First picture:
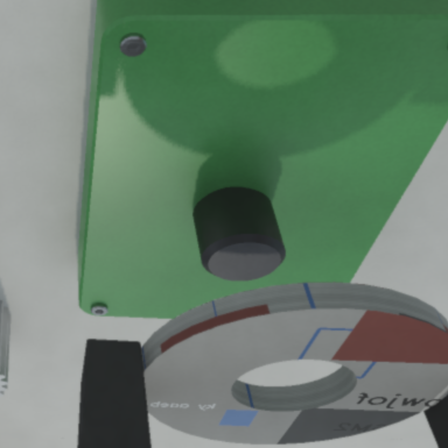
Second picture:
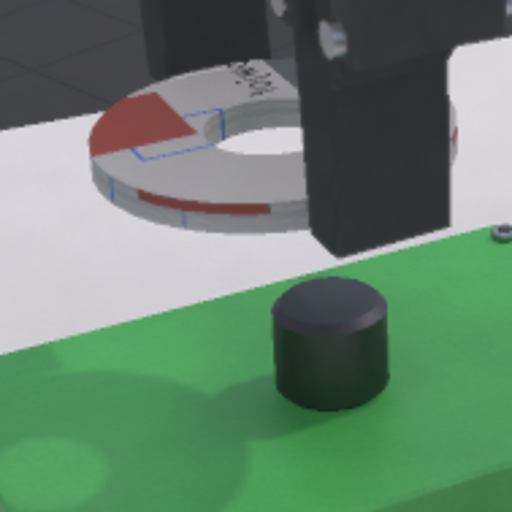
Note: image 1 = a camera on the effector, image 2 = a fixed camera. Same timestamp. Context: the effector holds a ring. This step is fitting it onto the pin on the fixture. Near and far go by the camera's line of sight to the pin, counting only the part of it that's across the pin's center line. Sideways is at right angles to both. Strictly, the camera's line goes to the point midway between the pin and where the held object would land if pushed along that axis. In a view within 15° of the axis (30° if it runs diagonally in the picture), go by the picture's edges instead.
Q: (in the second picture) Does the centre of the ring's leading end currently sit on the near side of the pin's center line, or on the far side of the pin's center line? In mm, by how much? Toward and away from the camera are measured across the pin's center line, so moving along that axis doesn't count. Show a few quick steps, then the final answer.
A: The second picture: leading end at (276, 155), pin at (329, 299)
The first picture: leading end at (285, 361), pin at (244, 262)
Let g be the gap along the axis, d the offset away from the second picture's camera, and s the offset to the right in the second picture
s ≈ -6.4 mm
In the second picture it looks 20.3 mm out along the axis: 0.88 g + 0.47 d = 20.3
In the first picture it looks 2.8 mm across the axis (right is positive): 0.74 d - 0.67 s = 2.8
Solving: g = 24.1 mm, d = -2.0 mm
=> near side, 2.0 mm
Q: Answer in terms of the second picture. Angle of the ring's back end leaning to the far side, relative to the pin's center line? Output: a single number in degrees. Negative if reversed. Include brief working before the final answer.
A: If it were straight, the ring would be seen about 65° from end-on
It's seen about 66° from end-on
Its back end leans 66 - 65 = 1° to the far side, so its leading end points to the near side
=> 1
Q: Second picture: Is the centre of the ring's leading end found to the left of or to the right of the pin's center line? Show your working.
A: Leading end at (276, 155), pin at (329, 299)
Gap along the axis ≈ 24.2 mm
Pushed straight on, it lands at (284, 309)
Its miss has a component of 44.9 px left
Scale that way ≈ 7.04 px/mm
Offset = 44.9 / 7.04 = 6.4 mm
=> left
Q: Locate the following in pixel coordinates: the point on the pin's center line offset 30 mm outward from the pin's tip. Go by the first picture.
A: (279, 411)
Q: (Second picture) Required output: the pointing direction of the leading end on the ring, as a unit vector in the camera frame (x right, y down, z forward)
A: [0.02, 0.93, 0.35]
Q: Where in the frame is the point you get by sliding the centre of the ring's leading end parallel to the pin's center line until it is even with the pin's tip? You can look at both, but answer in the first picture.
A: (254, 243)
